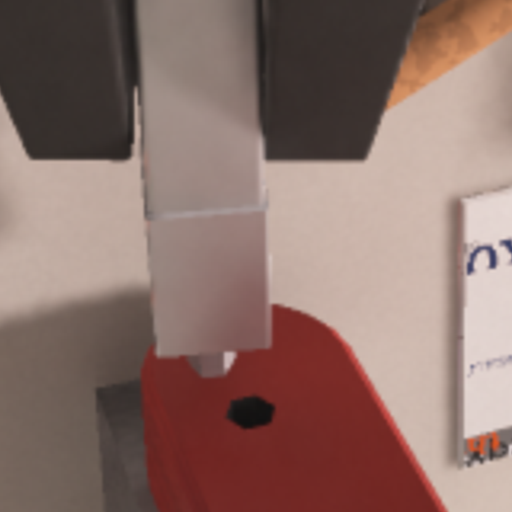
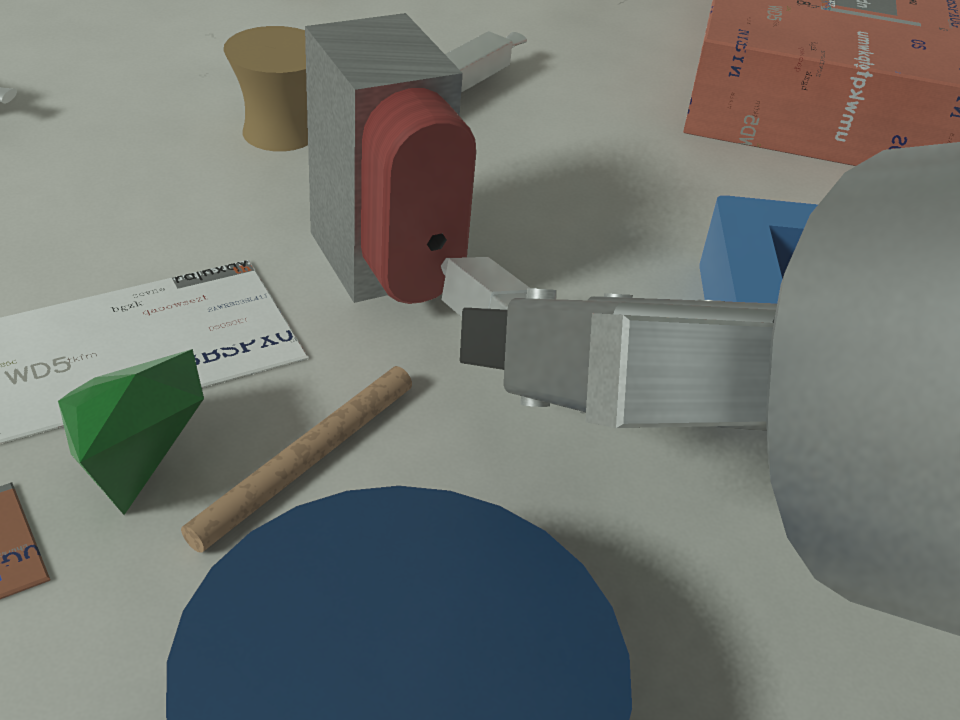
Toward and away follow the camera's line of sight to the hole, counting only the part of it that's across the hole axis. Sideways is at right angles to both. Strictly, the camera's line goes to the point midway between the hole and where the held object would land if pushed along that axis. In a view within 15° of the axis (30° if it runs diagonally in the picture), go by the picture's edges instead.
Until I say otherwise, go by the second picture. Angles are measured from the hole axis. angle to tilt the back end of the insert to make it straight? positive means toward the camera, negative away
-8°
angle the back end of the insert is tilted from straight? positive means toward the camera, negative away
+8°
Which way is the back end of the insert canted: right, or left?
It's canted right.
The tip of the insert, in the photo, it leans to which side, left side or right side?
left
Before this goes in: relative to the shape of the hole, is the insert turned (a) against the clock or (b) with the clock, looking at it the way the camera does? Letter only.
b
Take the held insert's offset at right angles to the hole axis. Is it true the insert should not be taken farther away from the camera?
Yes
